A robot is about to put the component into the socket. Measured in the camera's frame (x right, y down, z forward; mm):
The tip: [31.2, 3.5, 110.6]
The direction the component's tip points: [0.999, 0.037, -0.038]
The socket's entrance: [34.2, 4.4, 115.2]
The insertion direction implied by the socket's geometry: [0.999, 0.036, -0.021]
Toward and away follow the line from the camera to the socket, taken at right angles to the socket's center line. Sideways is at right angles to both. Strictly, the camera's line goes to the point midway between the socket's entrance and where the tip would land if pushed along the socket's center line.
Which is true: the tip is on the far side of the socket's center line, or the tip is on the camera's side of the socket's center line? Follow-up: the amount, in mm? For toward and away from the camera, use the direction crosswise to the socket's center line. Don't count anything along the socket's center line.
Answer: Camera's side, 4.7 mm
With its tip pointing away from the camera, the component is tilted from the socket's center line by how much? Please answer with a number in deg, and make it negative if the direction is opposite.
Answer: -1
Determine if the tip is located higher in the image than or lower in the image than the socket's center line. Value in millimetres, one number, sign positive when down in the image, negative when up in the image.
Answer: -0.7
